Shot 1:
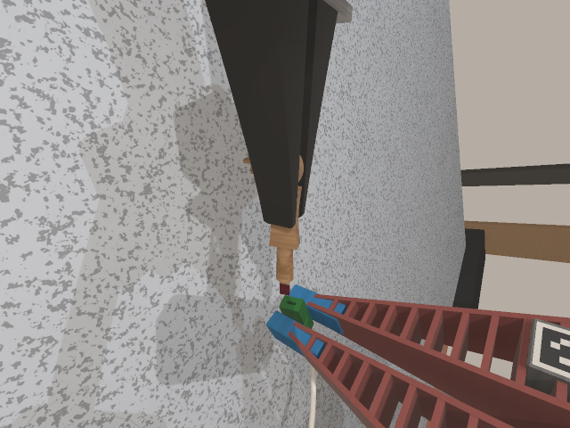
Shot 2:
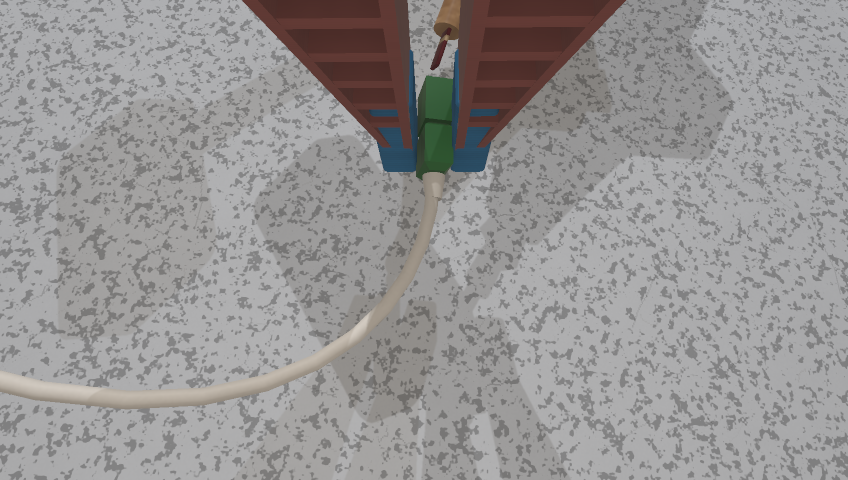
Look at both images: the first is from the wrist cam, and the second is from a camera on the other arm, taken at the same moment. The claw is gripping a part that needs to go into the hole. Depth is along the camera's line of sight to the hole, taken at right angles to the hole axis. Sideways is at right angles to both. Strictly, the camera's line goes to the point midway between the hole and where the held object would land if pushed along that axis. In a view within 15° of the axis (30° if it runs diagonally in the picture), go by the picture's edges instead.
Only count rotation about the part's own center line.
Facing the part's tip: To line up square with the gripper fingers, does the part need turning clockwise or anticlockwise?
Anticlockwise
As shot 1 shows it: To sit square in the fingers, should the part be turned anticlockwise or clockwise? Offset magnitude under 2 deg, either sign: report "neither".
Clockwise
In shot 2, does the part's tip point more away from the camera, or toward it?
Toward
